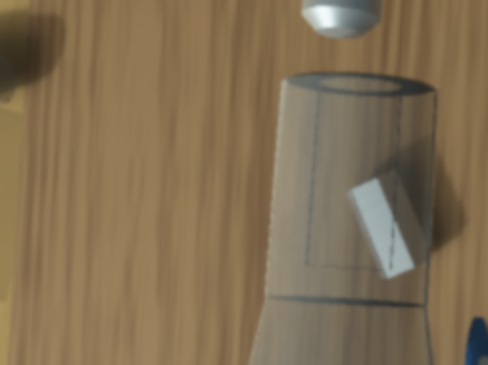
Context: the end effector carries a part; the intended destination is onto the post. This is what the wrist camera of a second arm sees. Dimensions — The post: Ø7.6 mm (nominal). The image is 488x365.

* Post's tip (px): (339, 33)
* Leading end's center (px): (360, 84)
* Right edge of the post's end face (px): (363, 35)
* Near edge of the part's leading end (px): (362, 72)
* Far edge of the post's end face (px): (339, 38)
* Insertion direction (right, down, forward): [0.09, -0.97, 0.24]
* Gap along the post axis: 5 mm
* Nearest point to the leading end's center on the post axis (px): (334, 79)
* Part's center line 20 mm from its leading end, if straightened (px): (339, 301)
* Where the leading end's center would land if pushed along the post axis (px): (364, 39)
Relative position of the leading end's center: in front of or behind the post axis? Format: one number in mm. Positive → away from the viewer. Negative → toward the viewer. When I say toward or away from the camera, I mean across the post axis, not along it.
1
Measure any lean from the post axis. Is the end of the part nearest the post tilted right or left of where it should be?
left
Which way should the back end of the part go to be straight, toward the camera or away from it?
Toward the camera, by 2°.
